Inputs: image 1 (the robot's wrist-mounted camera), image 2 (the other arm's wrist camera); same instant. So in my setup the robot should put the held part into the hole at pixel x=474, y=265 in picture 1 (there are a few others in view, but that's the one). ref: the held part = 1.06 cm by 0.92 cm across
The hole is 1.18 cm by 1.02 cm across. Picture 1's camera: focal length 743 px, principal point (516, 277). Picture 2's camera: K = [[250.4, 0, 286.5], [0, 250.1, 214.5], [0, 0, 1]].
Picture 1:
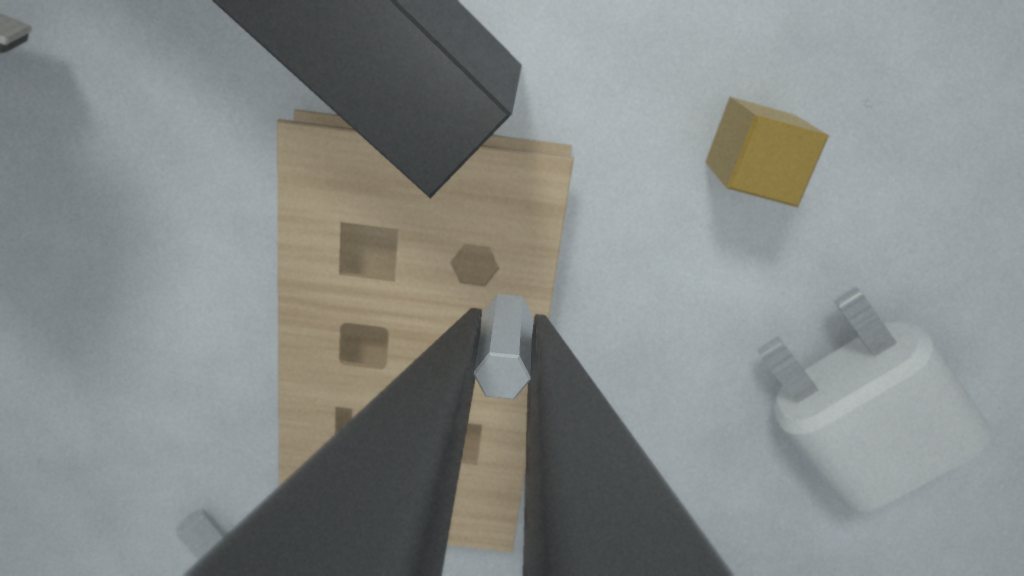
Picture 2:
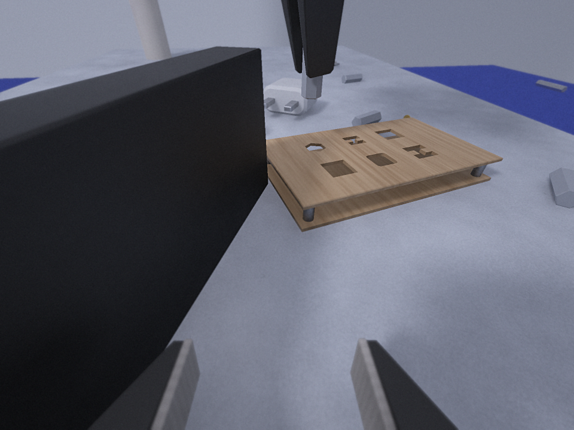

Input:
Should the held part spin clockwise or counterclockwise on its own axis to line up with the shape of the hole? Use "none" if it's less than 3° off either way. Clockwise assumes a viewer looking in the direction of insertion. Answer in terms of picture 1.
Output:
none

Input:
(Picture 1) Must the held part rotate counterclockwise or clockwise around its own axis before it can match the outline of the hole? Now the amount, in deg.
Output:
clockwise, 2°
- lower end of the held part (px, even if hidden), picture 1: (508, 314)
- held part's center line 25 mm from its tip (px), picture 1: (502, 374)
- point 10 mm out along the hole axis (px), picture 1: (470, 282)
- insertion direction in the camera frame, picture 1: [0.03, -0.39, 0.92]
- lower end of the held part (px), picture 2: (311, 96)
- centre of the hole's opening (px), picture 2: (315, 146)
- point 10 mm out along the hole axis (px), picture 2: (316, 129)
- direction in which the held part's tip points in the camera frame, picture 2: [0.00, 0.77, 0.64]
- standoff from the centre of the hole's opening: 24.3 mm
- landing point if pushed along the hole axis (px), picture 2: (308, 140)
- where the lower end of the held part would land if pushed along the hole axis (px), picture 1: (512, 270)

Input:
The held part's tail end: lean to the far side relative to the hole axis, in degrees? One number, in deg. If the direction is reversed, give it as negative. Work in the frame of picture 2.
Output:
0

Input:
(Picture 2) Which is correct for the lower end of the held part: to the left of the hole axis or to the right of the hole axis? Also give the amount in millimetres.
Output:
left, 4.3 mm
